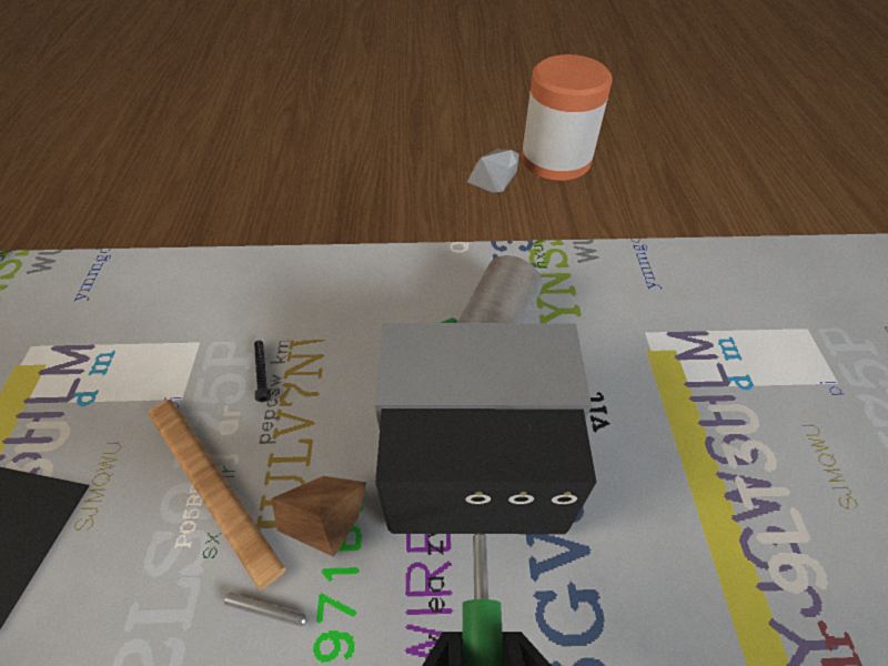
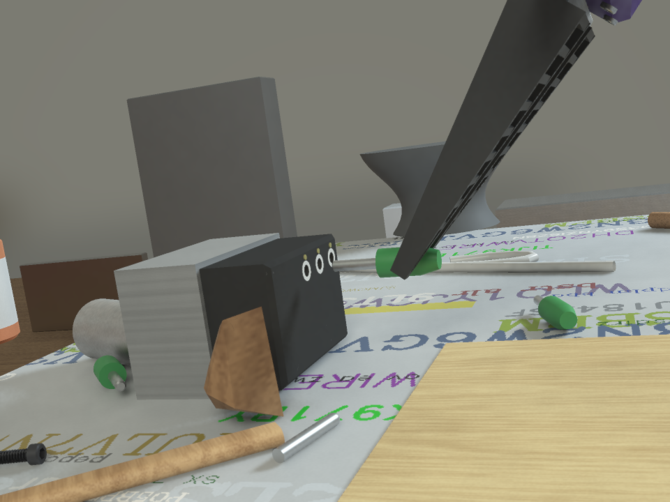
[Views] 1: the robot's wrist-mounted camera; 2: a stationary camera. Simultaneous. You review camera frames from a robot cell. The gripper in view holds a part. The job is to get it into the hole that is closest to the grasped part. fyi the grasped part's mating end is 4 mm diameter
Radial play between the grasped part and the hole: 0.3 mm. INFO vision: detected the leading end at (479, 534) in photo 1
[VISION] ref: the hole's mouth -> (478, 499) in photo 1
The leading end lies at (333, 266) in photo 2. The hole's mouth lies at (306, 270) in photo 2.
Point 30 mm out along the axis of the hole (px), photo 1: (482, 609)
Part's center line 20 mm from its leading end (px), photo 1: (481, 611)
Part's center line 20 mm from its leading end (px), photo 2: (385, 262)
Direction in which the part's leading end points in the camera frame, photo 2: [-0.93, 0.06, 0.36]
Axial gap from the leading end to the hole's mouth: 10.8 mm
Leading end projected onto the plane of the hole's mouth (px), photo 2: (306, 268)
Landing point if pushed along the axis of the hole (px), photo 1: (478, 497)
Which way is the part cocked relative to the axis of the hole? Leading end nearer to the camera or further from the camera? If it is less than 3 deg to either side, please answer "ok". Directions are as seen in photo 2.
ok
